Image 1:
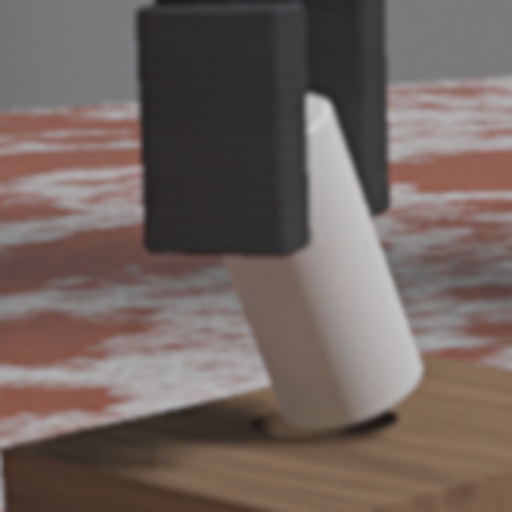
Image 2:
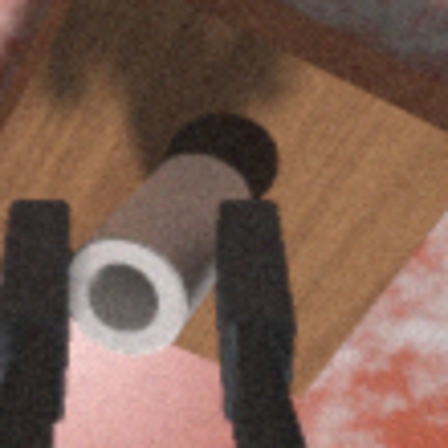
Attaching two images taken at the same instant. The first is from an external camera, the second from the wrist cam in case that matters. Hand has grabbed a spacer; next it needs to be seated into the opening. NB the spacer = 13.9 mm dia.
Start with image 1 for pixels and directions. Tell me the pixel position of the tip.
[351, 388]

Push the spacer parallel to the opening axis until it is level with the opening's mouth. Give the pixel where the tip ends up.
[352, 428]

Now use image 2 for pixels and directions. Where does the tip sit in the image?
[198, 207]

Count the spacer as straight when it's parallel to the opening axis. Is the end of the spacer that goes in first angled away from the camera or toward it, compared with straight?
away

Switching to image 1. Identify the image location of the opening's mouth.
[324, 420]

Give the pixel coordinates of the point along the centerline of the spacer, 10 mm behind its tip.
[317, 296]

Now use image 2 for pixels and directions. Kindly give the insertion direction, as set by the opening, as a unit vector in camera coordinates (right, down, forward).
[0.00, -0.54, 0.84]

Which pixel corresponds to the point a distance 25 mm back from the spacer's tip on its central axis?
[130, 288]

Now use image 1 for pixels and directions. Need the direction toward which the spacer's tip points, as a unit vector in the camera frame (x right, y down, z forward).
[0.32, 0.88, 0.36]

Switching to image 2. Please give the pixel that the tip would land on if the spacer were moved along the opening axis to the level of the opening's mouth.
[197, 190]

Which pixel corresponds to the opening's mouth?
[221, 164]

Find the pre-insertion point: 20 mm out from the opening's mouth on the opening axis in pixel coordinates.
[230, 255]

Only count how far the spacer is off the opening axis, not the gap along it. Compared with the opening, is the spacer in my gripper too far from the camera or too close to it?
It's too far from the camera.

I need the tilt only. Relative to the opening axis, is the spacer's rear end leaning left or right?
left

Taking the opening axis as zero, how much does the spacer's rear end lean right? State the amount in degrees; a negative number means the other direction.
-18
